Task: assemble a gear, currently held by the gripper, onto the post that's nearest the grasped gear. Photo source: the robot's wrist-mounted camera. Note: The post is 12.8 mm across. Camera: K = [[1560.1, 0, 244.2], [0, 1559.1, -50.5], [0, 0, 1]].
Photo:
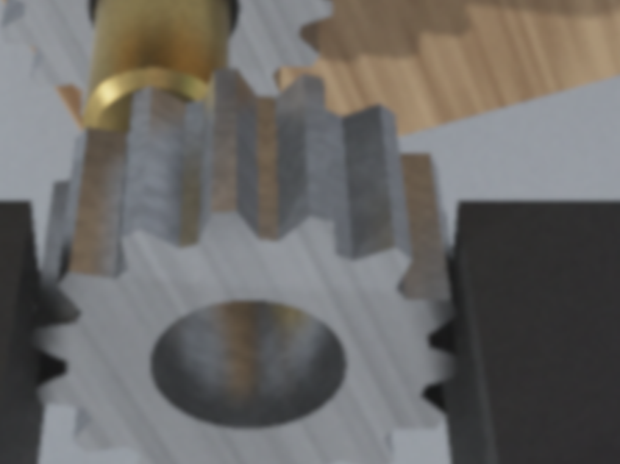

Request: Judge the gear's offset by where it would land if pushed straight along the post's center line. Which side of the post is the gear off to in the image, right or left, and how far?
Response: Right, 8.1 mm
